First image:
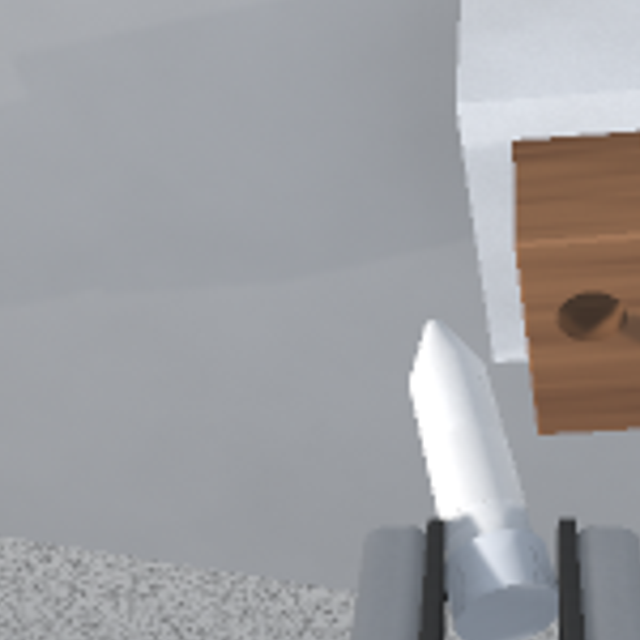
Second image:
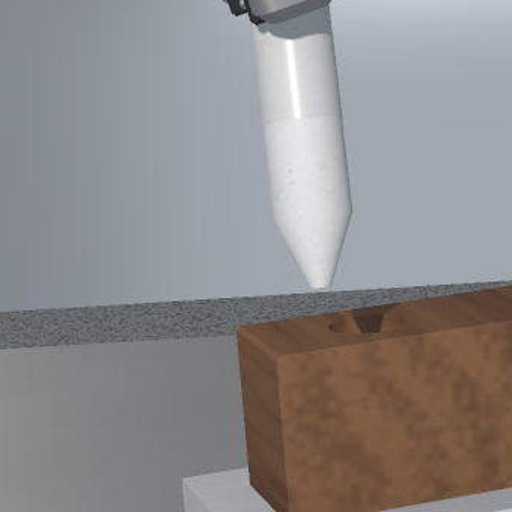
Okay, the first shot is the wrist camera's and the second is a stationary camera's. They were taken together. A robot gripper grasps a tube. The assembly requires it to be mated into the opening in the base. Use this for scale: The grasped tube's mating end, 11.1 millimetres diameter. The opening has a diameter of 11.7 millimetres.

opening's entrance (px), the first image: x=591, y=317
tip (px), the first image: x=434, y=326
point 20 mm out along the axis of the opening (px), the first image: x=599, y=416
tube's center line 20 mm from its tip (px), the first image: x=462, y=433
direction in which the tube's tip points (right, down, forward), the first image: [-0.23, -0.59, 0.78]
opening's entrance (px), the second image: x=366, y=324
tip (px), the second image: x=320, y=287
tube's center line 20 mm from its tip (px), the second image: x=304, y=144
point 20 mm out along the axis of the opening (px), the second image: x=356, y=194
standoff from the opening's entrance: 12 mm
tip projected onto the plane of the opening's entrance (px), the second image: x=327, y=373
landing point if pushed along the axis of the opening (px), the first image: x=438, y=268

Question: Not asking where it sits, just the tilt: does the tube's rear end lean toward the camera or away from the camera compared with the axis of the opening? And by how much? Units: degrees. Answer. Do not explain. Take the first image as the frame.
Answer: away, 1 degree

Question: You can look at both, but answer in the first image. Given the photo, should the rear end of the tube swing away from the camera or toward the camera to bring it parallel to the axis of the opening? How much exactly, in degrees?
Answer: toward, 1 degree

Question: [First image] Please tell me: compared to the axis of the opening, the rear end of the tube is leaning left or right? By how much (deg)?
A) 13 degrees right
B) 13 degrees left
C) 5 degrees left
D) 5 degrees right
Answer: A

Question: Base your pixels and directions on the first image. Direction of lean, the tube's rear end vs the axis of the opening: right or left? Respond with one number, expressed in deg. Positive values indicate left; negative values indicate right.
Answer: -13

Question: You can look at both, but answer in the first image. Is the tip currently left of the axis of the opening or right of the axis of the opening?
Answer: left

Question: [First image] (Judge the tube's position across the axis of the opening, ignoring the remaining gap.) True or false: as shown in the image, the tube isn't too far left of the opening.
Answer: False

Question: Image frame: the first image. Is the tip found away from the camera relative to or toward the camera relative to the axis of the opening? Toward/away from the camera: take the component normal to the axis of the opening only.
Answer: toward
